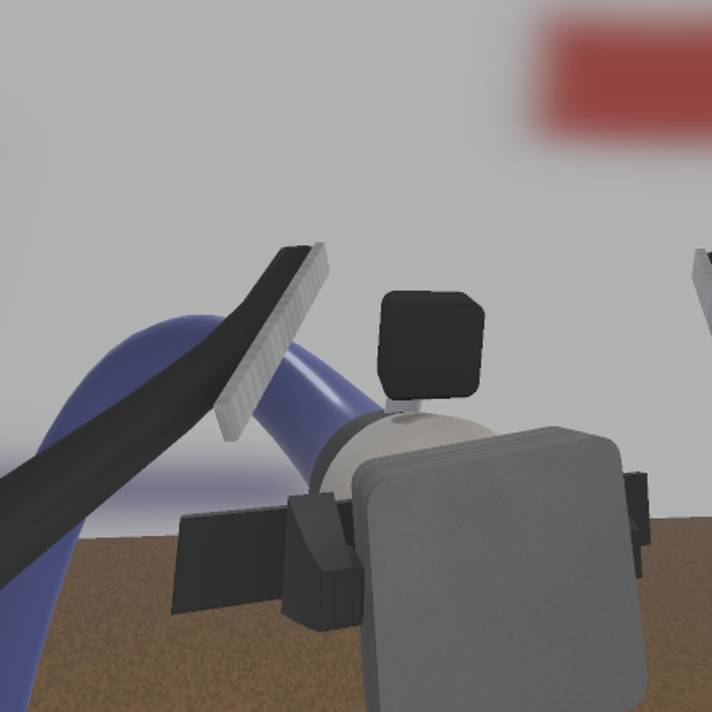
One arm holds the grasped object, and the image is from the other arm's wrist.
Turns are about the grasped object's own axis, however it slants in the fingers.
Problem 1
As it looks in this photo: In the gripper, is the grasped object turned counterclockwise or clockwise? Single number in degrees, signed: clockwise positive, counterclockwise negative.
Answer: -6
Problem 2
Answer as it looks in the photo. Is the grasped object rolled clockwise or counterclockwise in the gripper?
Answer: counterclockwise
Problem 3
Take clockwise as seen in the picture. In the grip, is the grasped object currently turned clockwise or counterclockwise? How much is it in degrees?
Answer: 6 degrees counterclockwise
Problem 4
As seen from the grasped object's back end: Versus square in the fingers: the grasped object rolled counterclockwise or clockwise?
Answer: clockwise
